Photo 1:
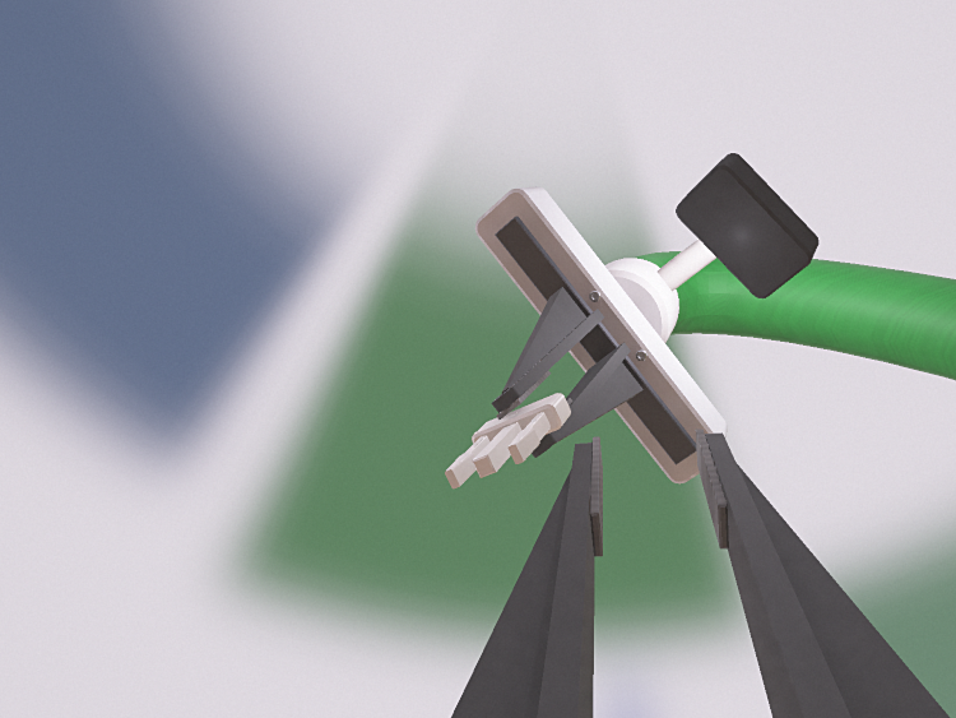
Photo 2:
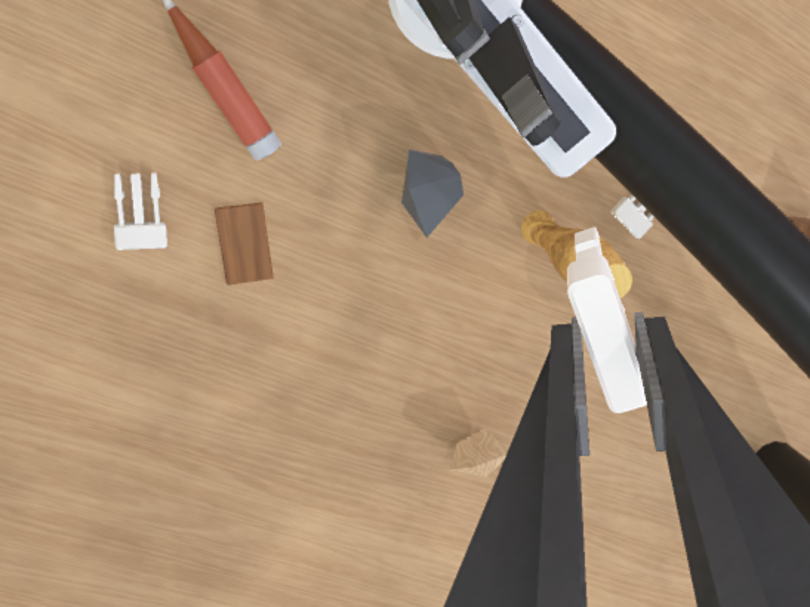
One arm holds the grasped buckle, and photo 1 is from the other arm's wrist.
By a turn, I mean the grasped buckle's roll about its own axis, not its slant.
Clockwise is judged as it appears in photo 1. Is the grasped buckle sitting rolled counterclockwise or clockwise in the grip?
Clockwise

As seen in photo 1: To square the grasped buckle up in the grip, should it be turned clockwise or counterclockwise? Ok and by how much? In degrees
14 degrees counterclockwise

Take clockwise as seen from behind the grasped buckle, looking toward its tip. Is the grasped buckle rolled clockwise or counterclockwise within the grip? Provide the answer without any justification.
Counterclockwise
